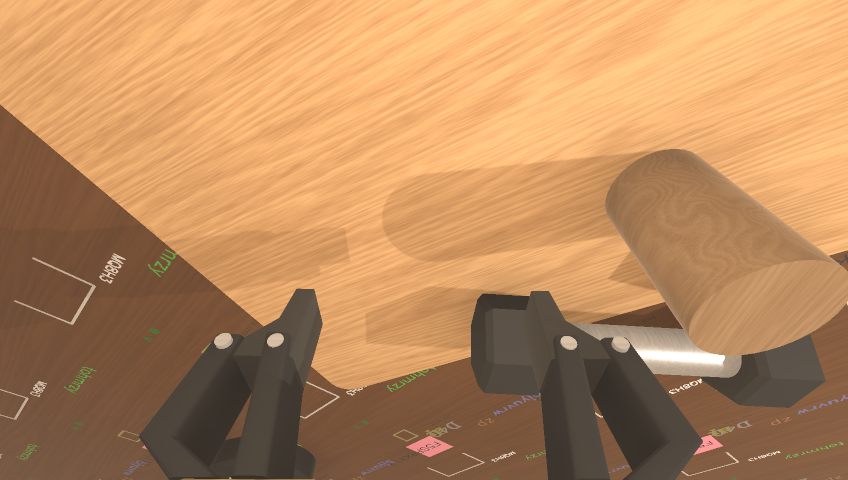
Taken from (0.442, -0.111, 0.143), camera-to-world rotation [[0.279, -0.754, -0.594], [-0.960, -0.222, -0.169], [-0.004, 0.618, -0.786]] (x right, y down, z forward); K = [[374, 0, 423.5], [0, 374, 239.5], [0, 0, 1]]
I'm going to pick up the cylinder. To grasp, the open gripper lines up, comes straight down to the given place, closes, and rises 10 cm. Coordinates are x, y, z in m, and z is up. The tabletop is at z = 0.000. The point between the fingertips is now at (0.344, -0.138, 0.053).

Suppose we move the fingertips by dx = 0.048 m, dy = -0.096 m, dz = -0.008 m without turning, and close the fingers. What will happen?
It's held firmly, and lifts cleanly.

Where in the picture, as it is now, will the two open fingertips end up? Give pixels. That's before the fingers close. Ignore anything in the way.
(624, 252) and (840, 254)

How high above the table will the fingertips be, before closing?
0.045 m
